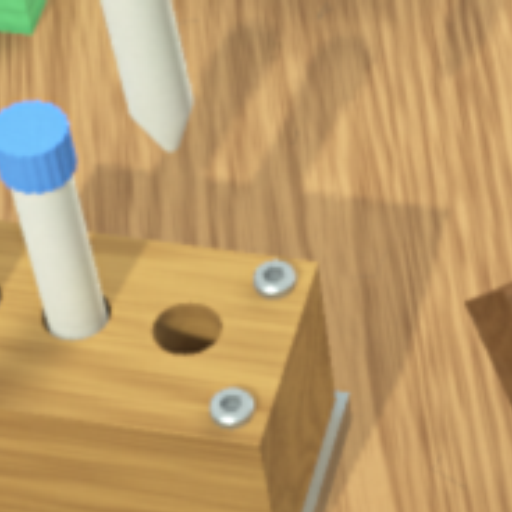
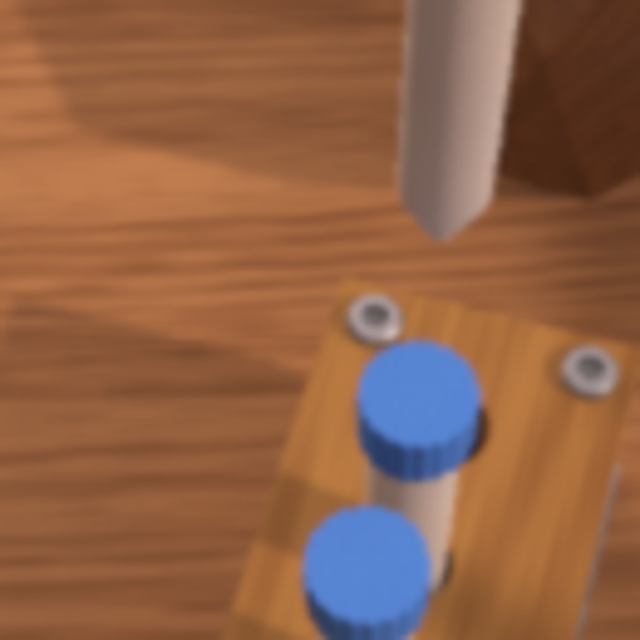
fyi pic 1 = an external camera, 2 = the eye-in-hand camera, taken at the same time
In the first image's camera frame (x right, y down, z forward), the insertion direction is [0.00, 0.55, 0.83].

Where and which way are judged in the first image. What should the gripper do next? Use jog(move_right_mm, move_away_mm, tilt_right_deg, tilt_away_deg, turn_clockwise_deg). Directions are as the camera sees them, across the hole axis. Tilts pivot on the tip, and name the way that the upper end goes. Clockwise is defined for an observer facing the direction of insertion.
jog(-2.9, -1.9, 2, 0, 0)
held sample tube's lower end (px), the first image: (171, 145)
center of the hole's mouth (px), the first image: (187, 328)
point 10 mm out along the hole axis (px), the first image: (178, 284)
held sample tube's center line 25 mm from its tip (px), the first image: (138, 9)
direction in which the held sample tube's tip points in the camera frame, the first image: [0.04, 0.55, 0.84]
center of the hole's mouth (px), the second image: (443, 426)
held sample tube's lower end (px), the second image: (439, 232)
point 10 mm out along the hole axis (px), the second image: (448, 384)
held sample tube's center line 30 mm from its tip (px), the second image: (459, 36)
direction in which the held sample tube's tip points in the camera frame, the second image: [0.00, 0.43, 0.90]
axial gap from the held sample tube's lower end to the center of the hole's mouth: 35.8 mm
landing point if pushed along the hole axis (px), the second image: (423, 406)
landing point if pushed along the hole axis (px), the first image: (204, 316)

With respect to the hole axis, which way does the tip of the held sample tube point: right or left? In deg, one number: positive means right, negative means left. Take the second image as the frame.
-0.4
